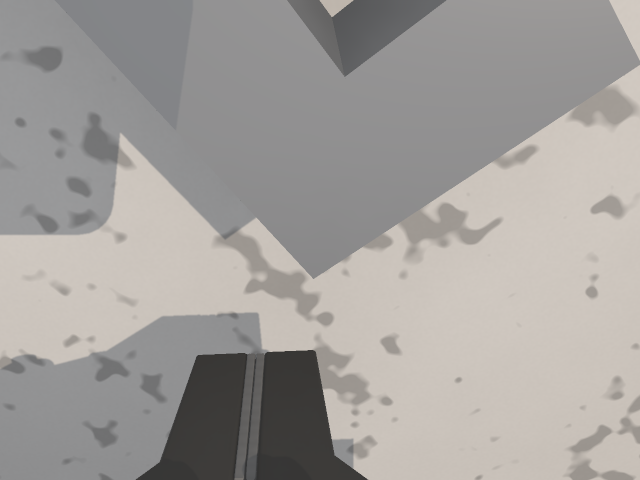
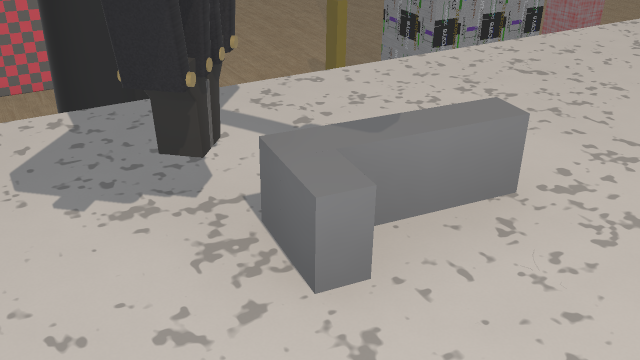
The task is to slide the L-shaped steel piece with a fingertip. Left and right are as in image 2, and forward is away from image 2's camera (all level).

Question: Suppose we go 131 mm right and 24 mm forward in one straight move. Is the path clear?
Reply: No.
